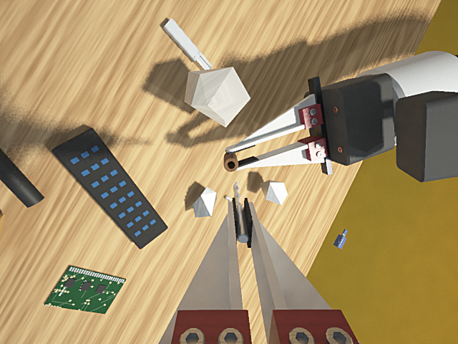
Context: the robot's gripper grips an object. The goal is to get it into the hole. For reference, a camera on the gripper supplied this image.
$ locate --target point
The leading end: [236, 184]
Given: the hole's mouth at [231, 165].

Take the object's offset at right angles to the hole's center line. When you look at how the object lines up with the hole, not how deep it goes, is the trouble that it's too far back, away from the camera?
Yes
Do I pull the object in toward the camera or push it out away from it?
Pull it in toward the camera, 6 mm.
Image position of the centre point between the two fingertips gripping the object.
[239, 209]
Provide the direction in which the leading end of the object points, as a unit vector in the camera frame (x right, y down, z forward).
[-0.02, -0.32, 0.95]
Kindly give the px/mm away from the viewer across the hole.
1.2
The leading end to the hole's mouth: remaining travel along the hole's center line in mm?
Hard to tell from this far: roughly 17 to 36 mm. A closer look would settle it.
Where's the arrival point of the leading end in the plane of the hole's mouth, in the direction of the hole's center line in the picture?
[234, 172]
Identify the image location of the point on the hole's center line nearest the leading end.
[232, 176]
